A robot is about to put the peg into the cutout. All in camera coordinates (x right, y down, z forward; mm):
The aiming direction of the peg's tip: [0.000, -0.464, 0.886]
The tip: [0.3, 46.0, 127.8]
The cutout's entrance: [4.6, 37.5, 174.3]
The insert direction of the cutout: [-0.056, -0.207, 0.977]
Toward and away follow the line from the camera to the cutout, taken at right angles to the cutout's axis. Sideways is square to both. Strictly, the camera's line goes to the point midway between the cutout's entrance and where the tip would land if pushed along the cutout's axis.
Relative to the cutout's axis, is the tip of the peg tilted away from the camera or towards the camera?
towards
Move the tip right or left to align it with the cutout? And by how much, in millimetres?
right, 7 mm
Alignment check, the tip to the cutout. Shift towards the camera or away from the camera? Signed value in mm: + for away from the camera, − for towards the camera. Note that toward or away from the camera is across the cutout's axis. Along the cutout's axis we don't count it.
2
